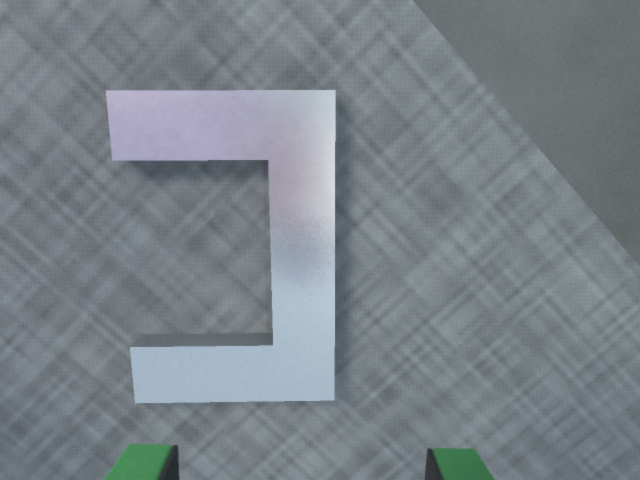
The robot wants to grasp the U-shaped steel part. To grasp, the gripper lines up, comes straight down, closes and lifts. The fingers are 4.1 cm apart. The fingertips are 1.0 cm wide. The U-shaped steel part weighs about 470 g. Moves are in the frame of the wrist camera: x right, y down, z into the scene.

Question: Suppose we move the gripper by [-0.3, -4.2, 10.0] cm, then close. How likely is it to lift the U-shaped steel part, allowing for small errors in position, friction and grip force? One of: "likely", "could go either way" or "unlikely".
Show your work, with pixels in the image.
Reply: Open fingertips: [247, 229] and [359, 232]
Their height above the table: 0.5 cm
Way in: clear.
The fingers overlap it by 0.7 cm from their tips.
Width at the pads: 2.2 cm
Once gripped, the pads press on it head-on.
Weight: about 470 g
Center of mass: [253, 252], 2.1 cm horizontally from the middle of where it's gripped
The pads can hold that.
Answer: likely

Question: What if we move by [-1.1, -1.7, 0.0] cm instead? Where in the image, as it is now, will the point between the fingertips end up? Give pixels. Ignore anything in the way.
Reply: [238, 373]
